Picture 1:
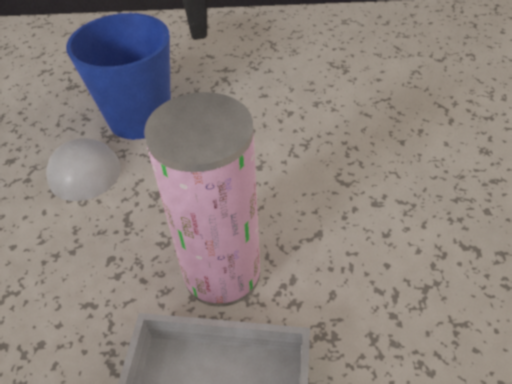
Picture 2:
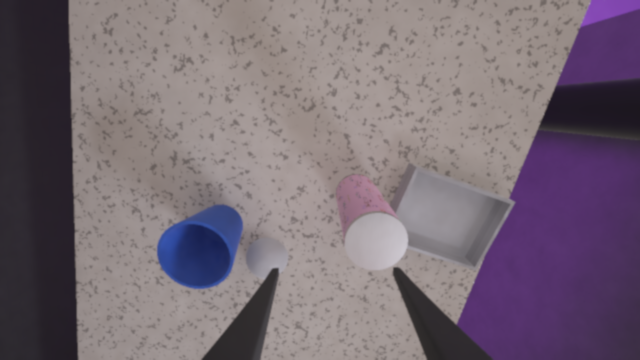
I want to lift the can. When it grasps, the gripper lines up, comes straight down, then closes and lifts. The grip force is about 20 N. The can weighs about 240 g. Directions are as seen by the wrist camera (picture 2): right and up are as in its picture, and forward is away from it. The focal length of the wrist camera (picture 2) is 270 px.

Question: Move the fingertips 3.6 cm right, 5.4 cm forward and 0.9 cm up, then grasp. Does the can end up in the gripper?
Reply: Yes

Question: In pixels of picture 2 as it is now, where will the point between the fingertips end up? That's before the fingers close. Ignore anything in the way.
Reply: (374, 239)

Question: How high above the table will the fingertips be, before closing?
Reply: 12.8 cm

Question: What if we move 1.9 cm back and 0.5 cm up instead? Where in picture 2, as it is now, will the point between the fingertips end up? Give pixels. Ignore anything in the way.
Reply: (337, 273)

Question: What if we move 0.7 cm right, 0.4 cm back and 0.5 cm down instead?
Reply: (347, 280)

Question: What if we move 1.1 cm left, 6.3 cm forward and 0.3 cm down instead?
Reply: (319, 250)

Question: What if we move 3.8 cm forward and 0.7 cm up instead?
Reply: (333, 246)
